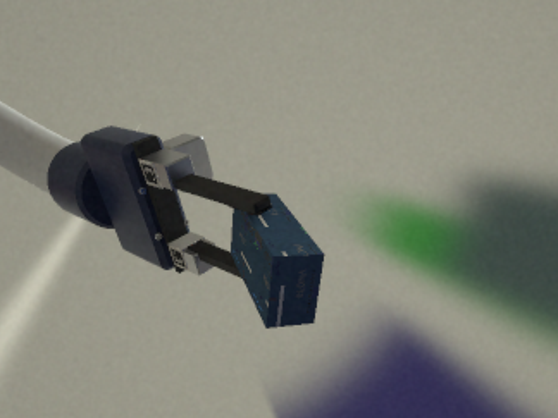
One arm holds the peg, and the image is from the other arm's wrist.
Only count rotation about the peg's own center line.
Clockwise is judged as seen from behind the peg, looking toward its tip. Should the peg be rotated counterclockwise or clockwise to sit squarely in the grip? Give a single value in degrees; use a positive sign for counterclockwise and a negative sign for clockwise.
-16
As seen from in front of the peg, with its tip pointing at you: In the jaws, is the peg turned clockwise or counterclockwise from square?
Clockwise
